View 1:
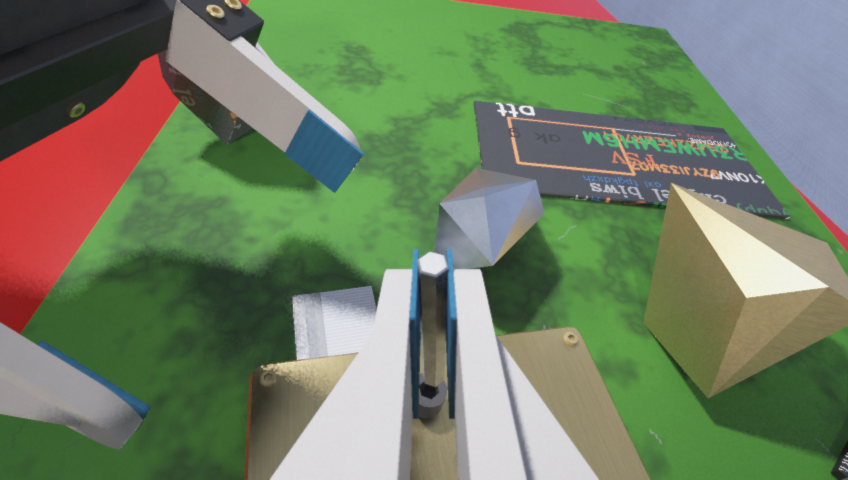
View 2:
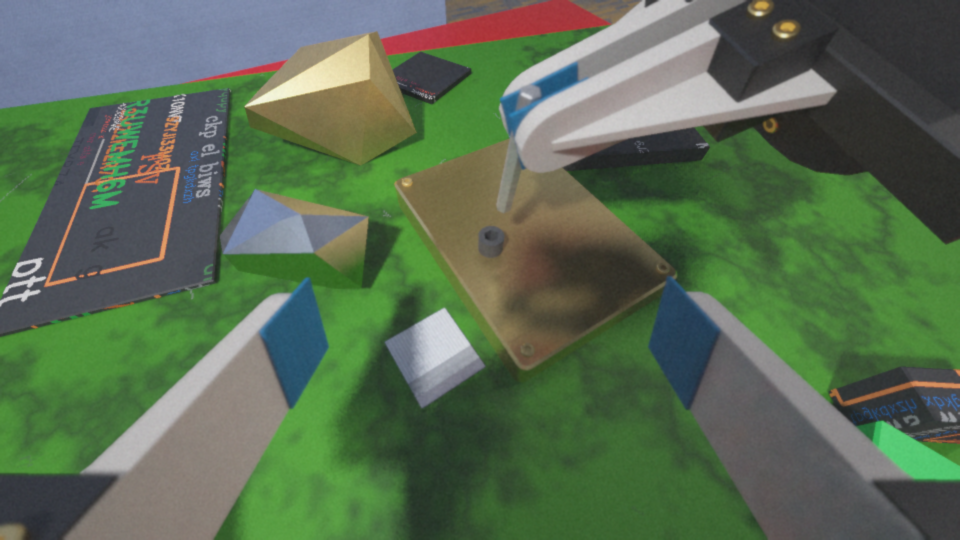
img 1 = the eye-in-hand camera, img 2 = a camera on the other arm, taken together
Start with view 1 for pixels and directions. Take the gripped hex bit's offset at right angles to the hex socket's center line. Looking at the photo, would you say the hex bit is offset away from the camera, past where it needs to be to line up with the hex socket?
No

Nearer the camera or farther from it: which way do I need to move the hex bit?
Farther from it.

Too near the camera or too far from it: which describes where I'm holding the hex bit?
Too near the camera.

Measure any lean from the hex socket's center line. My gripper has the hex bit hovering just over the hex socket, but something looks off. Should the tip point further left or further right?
Further left.

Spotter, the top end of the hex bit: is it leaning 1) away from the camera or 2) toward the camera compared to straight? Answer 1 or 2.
2

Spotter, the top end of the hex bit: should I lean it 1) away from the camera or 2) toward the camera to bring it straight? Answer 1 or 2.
1
